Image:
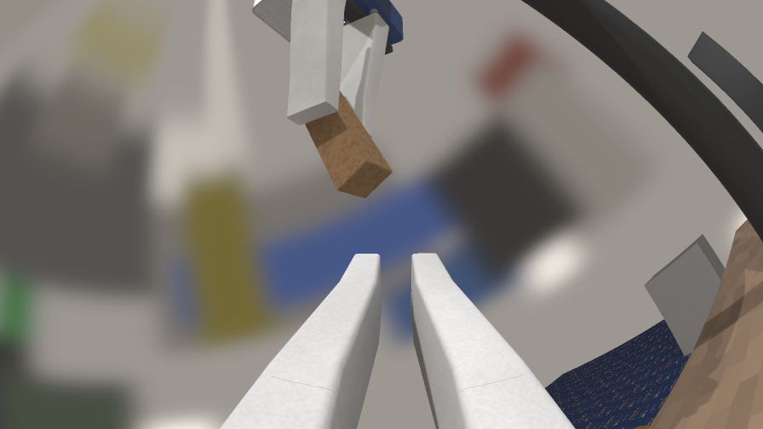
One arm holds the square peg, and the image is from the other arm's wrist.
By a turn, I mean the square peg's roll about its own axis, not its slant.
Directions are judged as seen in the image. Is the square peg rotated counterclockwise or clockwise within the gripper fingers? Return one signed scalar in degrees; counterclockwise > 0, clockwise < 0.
8
